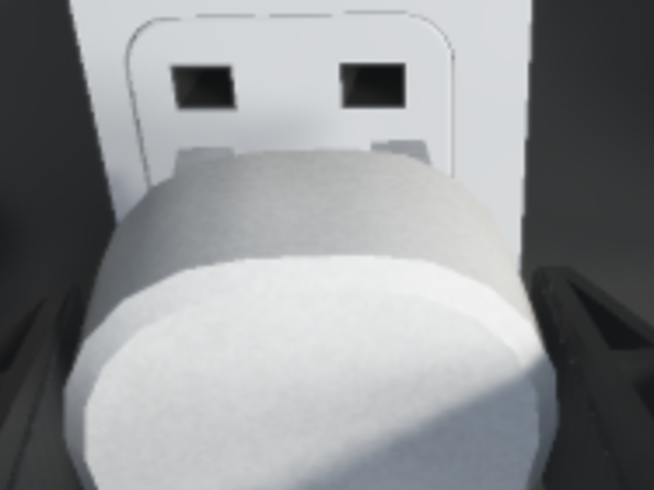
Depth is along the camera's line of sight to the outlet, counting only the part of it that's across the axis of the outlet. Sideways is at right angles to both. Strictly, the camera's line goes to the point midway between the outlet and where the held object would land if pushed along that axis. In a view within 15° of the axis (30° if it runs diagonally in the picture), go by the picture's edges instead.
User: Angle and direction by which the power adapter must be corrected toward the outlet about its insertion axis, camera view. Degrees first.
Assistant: 3° counterclockwise

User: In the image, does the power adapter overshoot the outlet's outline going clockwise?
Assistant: Yes.

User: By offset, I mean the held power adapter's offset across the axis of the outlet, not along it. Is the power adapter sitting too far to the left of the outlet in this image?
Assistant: No

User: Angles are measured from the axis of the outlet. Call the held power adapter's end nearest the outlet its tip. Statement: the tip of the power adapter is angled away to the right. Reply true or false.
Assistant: false

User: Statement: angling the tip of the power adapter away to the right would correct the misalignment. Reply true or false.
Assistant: true

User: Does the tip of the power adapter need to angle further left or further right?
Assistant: Further right

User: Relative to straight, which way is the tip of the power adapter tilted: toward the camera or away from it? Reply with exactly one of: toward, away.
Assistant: away

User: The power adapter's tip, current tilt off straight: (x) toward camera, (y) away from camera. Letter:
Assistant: y

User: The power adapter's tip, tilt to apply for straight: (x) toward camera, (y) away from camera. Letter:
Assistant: x
